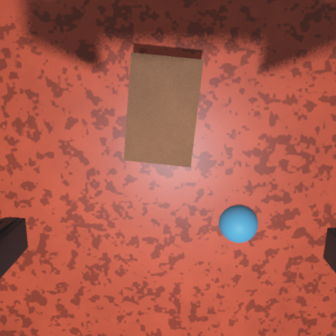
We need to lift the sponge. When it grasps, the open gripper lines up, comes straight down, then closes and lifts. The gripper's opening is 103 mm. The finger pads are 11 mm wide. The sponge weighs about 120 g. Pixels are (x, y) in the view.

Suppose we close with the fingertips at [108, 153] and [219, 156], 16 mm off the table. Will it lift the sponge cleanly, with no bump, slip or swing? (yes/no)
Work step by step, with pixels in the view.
Way in: clear.
The fingers overlap it by 10 mm from their tips.
Width at the pads: 60 mm
Once gripped, the pads press on it head-on.
Weight: about 120 g
Center of mass: [162, 110], 42 mm horizontally from the middle of where it's gripped
The pads can hold that.
Answer: yes
